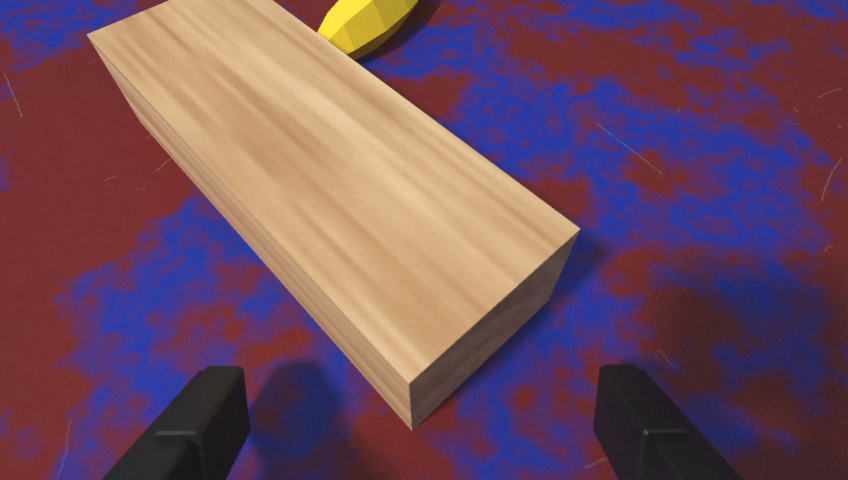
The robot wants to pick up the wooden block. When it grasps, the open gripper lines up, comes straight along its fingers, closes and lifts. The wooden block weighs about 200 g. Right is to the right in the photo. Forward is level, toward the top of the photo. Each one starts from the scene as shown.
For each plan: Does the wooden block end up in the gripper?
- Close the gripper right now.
No
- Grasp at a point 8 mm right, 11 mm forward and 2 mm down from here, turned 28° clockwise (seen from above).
No
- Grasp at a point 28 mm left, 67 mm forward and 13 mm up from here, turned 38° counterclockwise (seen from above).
Yes
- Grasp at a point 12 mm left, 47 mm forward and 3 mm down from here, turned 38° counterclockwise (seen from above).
Yes
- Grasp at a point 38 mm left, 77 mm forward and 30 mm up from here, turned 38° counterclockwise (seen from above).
No
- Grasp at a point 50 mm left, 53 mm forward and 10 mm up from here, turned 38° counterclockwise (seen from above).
No
